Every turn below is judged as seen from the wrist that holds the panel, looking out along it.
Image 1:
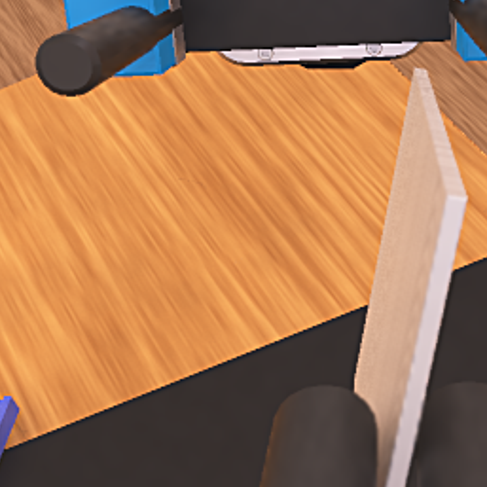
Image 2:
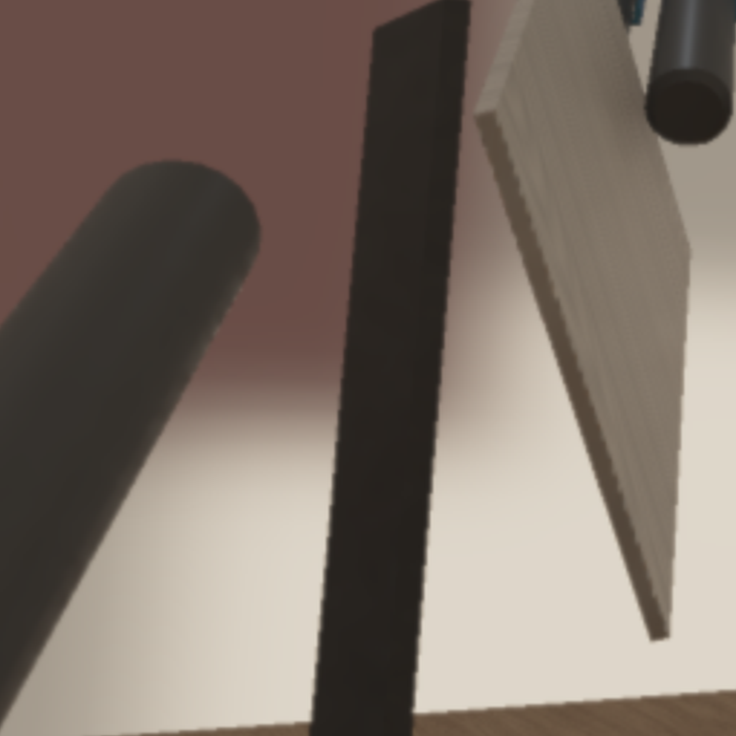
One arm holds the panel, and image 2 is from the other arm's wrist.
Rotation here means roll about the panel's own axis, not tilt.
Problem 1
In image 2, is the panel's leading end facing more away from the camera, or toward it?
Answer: Toward

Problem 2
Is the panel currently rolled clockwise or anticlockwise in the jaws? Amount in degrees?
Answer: 12° clockwise

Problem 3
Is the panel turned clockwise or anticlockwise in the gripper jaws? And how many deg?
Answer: 12° clockwise
